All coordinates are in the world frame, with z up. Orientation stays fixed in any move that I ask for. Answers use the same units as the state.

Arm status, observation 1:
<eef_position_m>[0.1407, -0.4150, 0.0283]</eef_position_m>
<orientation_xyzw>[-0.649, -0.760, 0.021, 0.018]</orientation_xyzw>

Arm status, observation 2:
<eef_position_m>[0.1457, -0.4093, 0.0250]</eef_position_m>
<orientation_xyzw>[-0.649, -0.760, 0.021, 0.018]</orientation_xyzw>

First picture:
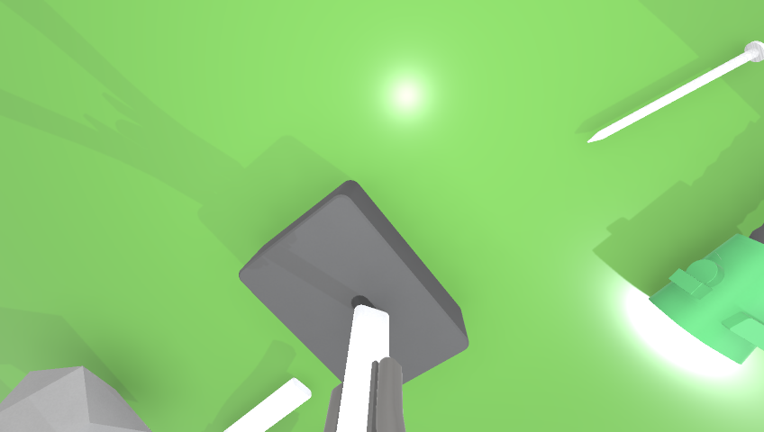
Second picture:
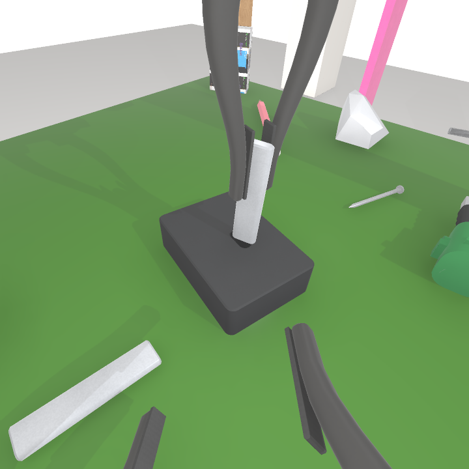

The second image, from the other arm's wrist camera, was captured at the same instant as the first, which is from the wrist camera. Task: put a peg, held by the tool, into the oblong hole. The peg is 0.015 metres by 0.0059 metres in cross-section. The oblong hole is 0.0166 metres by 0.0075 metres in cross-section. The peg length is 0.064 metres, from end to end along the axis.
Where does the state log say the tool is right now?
[0.1457, -0.4093, 0.0250]

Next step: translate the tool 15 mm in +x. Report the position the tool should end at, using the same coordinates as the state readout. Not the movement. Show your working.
Now at [0.1457, -0.4093, 0.0250]
Move by [0.0150, 0.0000, 0.0000]
x: 0.1457 + 0.0150 = 0.1607
y: -0.4093 + 0.0000 = -0.4093
z: 0.0250 + 0.0000 = 0.0250
Answer: [0.1607, -0.4093, 0.0250]

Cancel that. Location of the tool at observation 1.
[0.1407, -0.4150, 0.0283]

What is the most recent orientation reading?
[-0.649, -0.760, 0.021, 0.018]

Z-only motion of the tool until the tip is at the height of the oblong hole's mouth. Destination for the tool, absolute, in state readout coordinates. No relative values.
[0.1457, -0.4093, 0.0245]
